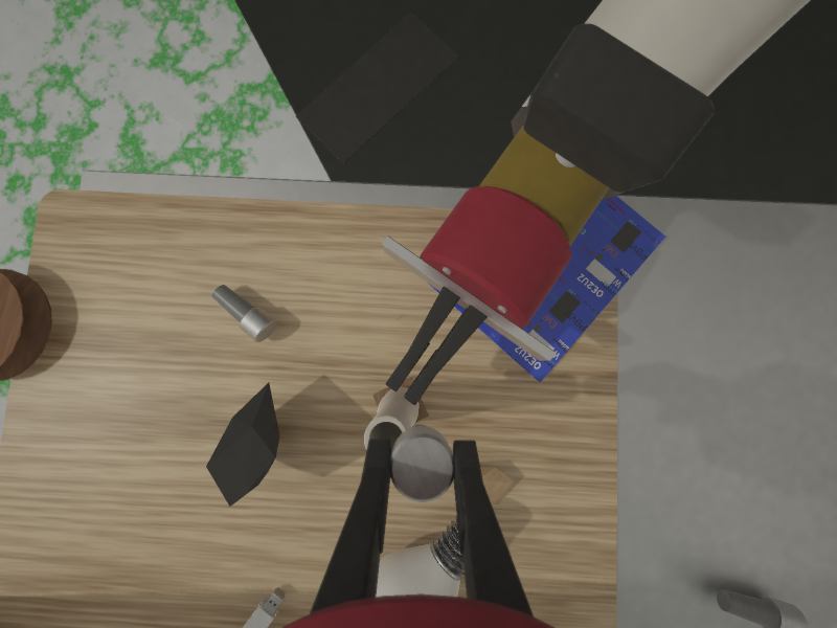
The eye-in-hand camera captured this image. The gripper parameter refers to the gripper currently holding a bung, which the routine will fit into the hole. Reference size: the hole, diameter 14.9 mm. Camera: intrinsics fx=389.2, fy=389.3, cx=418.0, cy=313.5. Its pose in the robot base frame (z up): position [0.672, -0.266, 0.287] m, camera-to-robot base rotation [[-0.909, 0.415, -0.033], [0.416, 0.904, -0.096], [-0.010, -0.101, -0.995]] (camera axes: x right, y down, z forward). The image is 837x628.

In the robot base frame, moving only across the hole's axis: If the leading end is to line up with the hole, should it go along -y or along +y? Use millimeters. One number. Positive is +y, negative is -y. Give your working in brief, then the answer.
Move right ≈ -14.5 mm, along [-0.91, 0.42, 0.00]
Move toward the bottom of the picture ≈ 0.5 mm, along [0.42, 0.91, 0.00]
y: -14.5 × 0.42 + 0.5 × 0.91 = -5.6 mm
Answer: -5.6
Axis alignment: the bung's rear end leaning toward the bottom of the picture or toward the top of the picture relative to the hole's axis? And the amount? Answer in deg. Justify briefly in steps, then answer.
Leading end at [419, 438]
30 mm back along its center line: [421, 455]
If it were straight, that would be at [419, 457]
The difference has a component of 2.0 px toward the top of the picture
At about 2.94 px/mm, that's 2.0 / 2.94 = 0.7 mm
Its rear end leans asin(0.7 / 30) = 1° that way, so its leading end points toward the bottom of the picture
Answer: Up, 1 degree
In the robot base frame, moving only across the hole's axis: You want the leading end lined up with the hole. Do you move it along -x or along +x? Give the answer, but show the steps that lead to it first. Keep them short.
Move right ≈ -14.5 mm, along [-0.91, 0.42, 0.00]
Move toward the bottom of the picture ≈ 0.5 mm, along [0.42, 0.91, 0.00]
x: -14.5 × -0.91 + 0.5 × 0.42 = 13.4 mm
Answer: +x
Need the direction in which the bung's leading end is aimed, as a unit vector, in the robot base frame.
[0.03, 0.01, -1.00]
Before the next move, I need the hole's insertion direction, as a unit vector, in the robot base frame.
[0.00, 0.00, -1.00]
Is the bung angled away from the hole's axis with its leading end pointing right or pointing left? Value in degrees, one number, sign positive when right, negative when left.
-1
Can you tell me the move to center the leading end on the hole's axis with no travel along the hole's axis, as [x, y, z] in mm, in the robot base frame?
[13.4, -5.6, 0.0]
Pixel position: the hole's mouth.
[386, 439]
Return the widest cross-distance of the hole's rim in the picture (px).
35 px
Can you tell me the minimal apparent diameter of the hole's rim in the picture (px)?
34 px
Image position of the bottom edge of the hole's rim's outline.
[386, 457]
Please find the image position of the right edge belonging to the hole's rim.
[403, 439]
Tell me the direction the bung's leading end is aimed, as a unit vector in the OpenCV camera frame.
[-0.01, 0.12, 0.99]
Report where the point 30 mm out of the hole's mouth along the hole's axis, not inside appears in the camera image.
[378, 457]
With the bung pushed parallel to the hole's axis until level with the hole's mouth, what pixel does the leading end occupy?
[419, 438]
